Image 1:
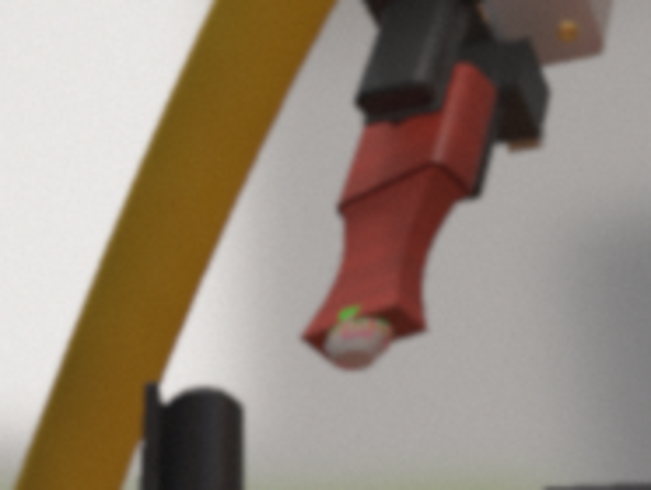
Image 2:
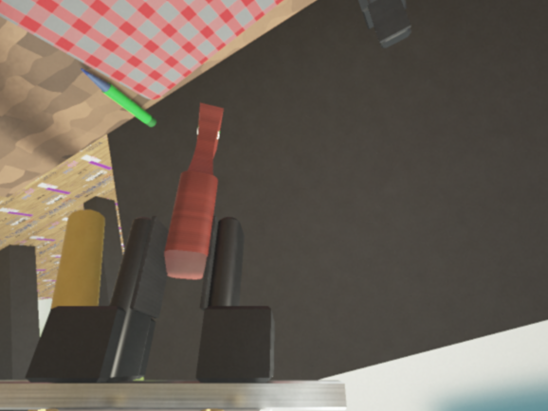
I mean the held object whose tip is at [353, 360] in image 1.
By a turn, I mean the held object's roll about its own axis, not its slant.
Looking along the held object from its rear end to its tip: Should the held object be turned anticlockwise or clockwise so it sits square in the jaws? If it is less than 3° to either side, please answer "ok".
Anticlockwise
